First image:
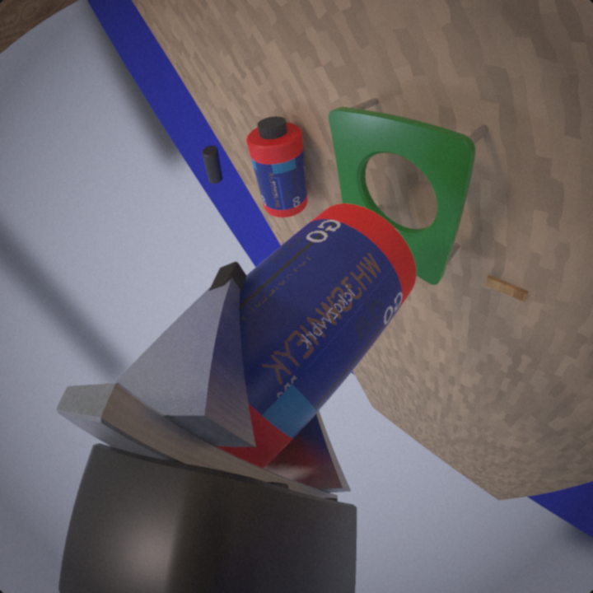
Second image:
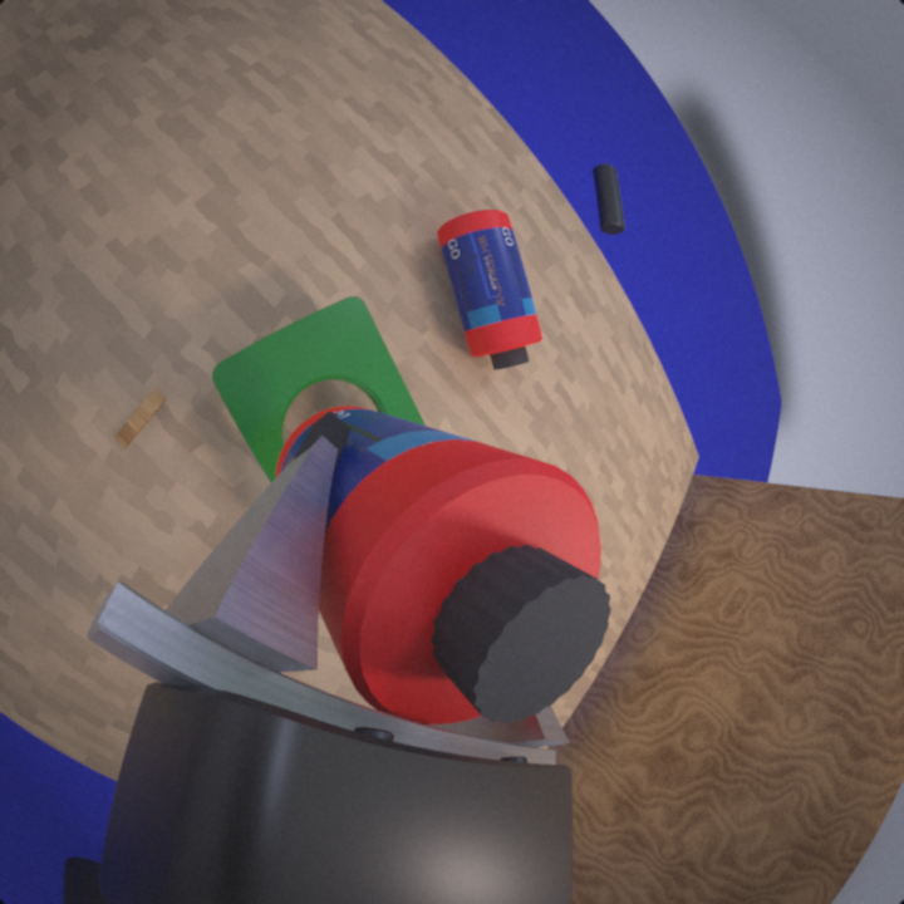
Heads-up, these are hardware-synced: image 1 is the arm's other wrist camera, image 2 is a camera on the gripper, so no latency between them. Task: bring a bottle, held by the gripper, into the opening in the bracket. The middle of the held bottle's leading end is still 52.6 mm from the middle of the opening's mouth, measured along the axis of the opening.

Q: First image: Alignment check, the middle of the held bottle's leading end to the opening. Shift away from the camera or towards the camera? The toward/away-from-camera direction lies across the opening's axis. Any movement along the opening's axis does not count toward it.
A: Away
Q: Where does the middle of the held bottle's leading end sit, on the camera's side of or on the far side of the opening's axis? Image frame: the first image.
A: Camera's side
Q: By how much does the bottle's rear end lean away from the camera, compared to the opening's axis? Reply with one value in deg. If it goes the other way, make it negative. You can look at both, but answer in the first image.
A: -7
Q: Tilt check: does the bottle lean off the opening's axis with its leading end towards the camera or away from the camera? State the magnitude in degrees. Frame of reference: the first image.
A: 7 degrees away
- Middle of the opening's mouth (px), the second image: (337, 433)
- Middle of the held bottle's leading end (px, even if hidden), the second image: (345, 476)
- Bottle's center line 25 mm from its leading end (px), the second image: (365, 496)
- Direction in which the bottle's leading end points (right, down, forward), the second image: [-0.50, -0.19, 0.85]
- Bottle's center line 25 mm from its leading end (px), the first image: (331, 289)
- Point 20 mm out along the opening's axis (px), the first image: (375, 212)
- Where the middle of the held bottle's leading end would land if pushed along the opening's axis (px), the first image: (421, 199)
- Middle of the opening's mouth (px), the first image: (394, 196)
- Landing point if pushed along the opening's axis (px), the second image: (313, 463)
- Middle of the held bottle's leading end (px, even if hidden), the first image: (365, 253)
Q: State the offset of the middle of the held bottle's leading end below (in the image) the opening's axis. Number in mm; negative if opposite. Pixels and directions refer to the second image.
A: 17.1
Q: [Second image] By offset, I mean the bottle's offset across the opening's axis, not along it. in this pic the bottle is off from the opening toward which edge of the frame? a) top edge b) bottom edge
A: b
